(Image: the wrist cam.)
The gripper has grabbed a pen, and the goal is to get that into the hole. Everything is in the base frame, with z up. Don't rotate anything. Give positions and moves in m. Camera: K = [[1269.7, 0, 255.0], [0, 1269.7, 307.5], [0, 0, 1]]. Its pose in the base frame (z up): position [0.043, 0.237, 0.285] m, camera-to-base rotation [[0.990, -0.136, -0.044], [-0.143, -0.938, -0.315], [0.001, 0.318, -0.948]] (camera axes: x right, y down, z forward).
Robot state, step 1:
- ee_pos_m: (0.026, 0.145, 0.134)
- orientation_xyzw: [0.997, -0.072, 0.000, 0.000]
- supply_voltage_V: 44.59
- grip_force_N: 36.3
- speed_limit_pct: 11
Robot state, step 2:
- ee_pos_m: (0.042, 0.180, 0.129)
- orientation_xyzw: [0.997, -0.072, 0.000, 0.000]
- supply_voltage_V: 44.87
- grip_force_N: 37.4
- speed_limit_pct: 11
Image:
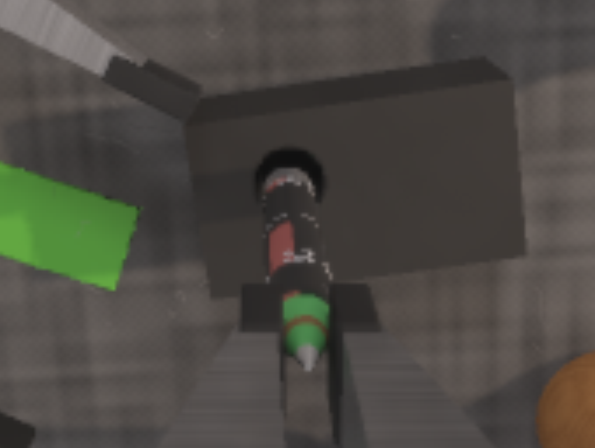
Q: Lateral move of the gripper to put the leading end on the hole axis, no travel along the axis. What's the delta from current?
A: (0.001, 0.001, 0.000)
